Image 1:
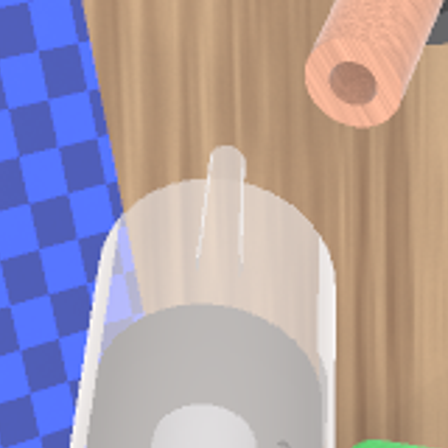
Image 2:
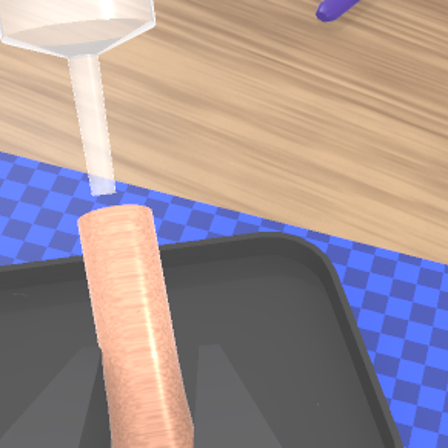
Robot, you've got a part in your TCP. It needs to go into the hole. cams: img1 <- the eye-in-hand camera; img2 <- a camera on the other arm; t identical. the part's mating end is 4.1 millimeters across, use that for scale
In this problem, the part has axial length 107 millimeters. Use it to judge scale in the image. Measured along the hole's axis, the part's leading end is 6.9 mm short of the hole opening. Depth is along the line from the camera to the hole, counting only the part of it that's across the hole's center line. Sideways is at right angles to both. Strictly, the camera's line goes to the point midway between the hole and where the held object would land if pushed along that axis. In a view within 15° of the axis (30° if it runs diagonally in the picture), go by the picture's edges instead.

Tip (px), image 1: [227, 161]
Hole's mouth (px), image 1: [353, 83]
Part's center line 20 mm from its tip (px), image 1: [218, 277]
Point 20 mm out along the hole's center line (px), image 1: [292, 218]
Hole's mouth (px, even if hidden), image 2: [114, 217]
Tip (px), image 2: [104, 194]
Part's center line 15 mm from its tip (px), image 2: [86, 82]
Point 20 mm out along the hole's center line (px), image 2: [88, 66]
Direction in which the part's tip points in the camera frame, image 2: [0.12, 0.96, 0.24]
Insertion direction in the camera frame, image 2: [0.18, 0.98, -0.07]
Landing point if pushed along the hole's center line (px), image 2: [112, 242]
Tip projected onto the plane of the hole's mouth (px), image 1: [248, 117]
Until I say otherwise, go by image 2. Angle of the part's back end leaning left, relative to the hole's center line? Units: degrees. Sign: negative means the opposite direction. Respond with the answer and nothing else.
-1
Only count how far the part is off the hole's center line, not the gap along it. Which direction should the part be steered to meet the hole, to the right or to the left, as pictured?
It should be steered to the right.
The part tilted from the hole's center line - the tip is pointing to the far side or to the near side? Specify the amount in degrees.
18° to the far side
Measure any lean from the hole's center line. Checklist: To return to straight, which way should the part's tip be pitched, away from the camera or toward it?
The tip should be pitched 18° toward the camera.
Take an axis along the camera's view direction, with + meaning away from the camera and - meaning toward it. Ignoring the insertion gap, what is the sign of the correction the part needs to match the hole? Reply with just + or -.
-
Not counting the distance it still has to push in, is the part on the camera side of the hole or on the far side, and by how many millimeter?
On the far side, 12.1 mm.
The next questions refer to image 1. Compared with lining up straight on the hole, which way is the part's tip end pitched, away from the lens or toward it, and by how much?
Away from the lens, 14°
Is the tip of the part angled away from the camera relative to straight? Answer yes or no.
yes
